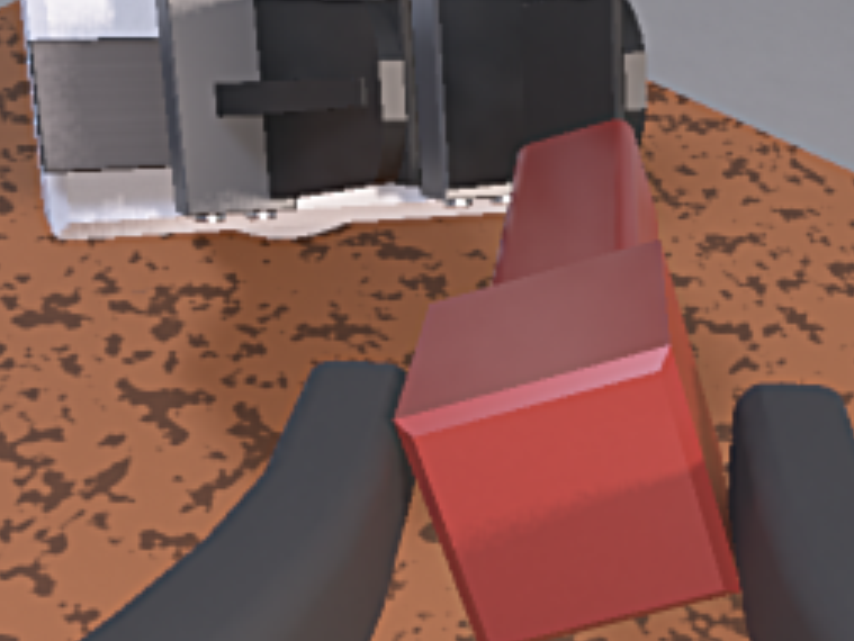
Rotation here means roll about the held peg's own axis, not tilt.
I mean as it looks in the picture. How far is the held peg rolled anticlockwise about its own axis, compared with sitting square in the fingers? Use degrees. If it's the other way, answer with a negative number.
19
